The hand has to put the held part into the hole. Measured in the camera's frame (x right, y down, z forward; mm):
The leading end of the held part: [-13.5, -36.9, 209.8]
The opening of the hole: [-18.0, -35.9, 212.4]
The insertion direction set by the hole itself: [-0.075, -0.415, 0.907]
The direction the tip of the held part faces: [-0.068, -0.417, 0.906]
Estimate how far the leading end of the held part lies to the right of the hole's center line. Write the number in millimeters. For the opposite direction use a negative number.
+4.4
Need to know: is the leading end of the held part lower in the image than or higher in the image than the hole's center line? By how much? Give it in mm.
Higher, 2.0 mm
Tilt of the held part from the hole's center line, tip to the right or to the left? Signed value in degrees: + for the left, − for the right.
0
